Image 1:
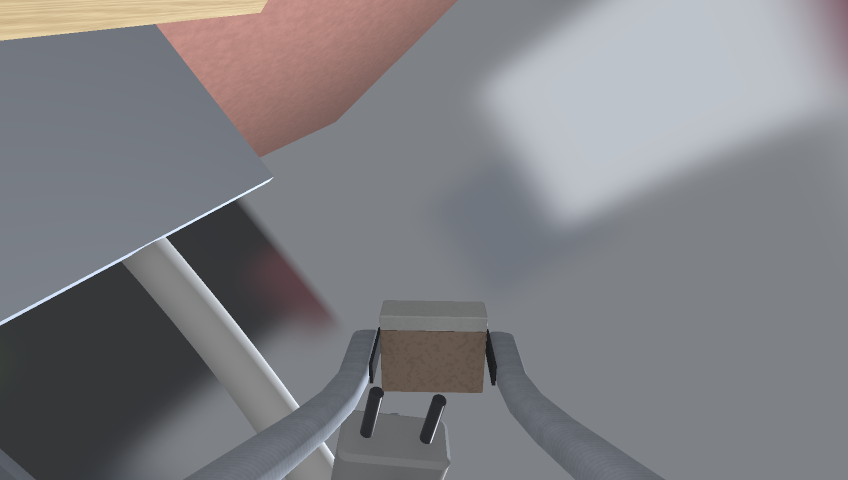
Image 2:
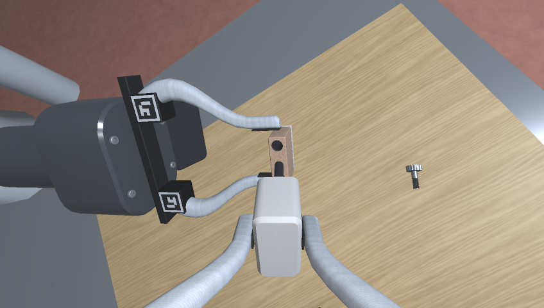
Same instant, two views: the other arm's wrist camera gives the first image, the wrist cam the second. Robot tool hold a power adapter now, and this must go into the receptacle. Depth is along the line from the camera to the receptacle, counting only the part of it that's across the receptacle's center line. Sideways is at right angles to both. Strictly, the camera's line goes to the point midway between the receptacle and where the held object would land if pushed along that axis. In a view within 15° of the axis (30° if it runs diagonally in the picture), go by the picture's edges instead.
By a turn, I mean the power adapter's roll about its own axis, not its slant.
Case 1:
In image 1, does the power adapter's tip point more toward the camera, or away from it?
Toward
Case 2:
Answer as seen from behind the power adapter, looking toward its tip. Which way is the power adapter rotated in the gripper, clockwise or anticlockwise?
Anticlockwise
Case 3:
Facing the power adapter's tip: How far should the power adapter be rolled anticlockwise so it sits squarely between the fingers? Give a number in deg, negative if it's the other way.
2
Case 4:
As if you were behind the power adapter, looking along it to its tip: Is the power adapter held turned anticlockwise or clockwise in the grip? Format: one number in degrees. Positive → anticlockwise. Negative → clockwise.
2
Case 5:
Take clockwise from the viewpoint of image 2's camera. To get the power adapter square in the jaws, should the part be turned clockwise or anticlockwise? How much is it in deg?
Clockwise, 2°
